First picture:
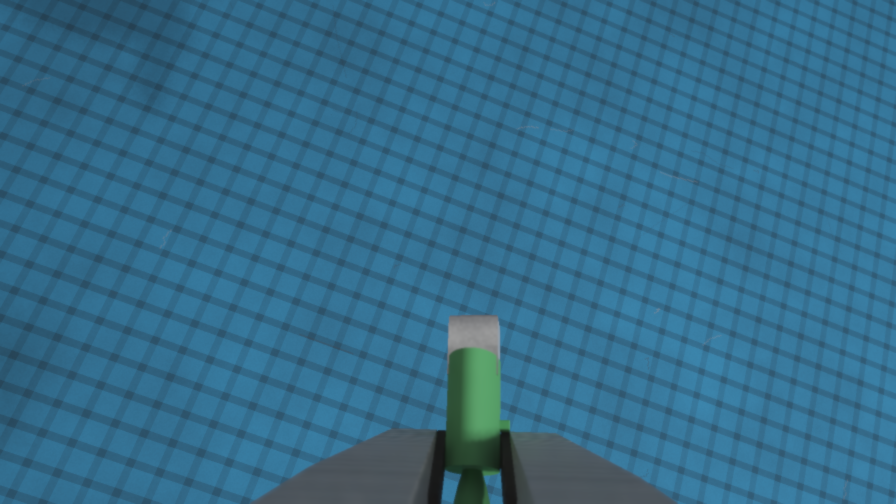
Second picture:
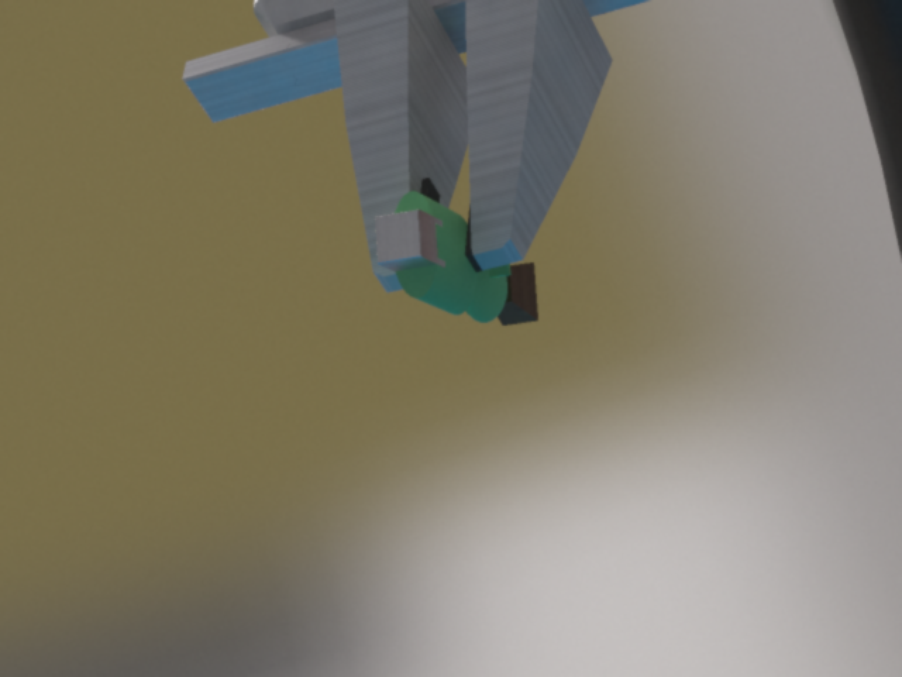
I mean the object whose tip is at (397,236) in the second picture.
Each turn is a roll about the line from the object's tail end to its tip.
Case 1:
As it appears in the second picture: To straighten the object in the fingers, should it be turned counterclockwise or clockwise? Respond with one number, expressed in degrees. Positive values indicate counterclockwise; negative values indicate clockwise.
4

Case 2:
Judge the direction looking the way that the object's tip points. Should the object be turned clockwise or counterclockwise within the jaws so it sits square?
clockwise
